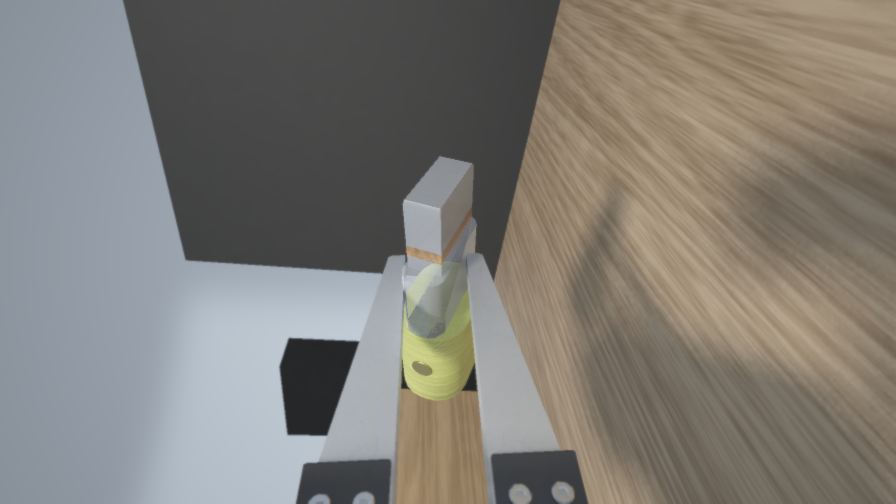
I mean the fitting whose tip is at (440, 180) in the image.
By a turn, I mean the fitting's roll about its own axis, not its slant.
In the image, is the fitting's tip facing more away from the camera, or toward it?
toward

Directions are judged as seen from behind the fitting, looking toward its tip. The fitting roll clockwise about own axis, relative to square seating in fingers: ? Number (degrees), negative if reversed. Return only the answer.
-25

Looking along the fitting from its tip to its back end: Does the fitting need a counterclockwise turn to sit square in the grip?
yes
